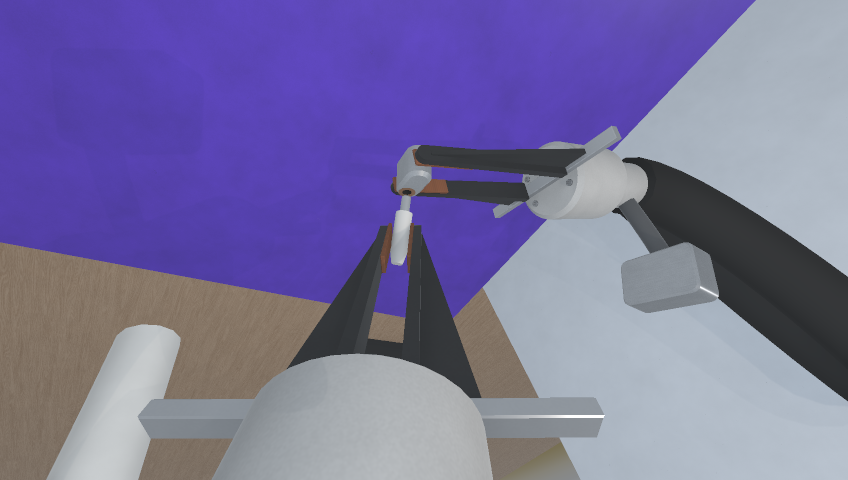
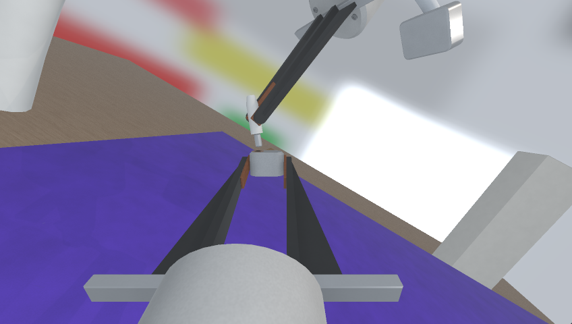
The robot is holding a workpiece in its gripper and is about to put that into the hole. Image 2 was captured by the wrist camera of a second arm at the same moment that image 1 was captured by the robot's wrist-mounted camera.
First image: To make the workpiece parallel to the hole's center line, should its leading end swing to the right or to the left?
left
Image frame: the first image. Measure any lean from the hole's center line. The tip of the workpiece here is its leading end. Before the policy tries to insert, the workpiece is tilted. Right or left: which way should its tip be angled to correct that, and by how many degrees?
Left, 7 degrees
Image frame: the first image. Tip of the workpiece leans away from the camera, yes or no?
No
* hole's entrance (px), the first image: (406, 192)
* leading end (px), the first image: (406, 196)
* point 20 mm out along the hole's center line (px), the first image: (406, 221)
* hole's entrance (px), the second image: (257, 151)
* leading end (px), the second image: (259, 146)
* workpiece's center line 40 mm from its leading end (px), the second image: (251, 97)
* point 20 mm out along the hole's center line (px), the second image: (257, 127)
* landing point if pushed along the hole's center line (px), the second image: (259, 151)
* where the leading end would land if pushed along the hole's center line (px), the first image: (406, 191)
